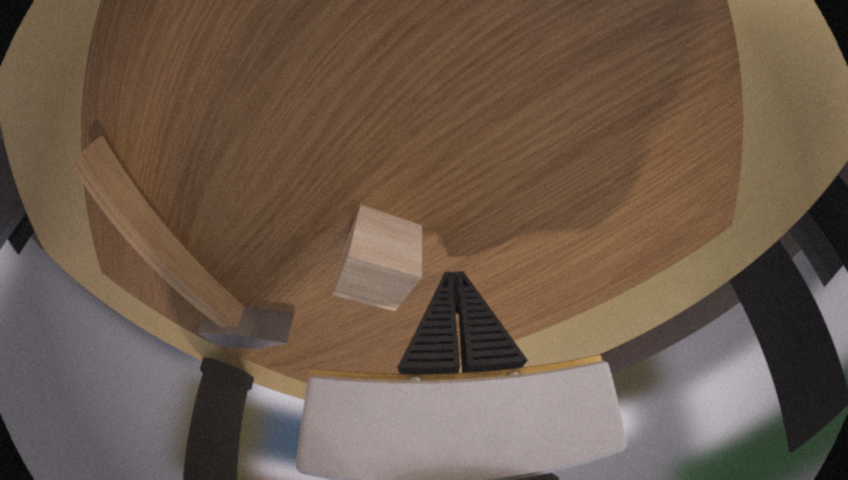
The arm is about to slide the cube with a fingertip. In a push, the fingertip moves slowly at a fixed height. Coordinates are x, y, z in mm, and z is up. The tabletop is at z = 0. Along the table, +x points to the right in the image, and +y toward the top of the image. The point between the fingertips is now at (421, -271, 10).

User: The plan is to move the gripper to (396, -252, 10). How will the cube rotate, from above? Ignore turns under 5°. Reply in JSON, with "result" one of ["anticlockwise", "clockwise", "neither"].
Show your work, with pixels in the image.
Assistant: The push goes from (453, 276) to (400, 249).
In the image, it goes mostly left.
The center of mass is at (377, 259). Projected to the push's height, it's at (378, 253).
The push's line passes above the center of mass.
Pushing left, above the center of mass, turns it counterclockwise.
Answer: {"result": "anticlockwise"}

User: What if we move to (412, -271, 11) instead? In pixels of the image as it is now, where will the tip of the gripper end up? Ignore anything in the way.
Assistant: (435, 277)
